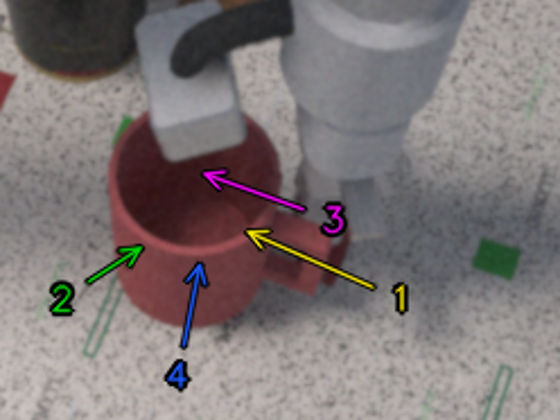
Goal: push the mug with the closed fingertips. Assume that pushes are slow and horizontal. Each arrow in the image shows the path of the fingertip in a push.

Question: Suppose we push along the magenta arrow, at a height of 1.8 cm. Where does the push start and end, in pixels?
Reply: From [303, 209] to [205, 174]

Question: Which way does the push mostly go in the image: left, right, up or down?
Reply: left

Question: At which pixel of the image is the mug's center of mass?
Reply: [203, 230]

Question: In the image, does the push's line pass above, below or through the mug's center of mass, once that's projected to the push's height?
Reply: Above it

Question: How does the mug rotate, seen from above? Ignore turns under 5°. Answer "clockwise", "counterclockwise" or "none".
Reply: counterclockwise
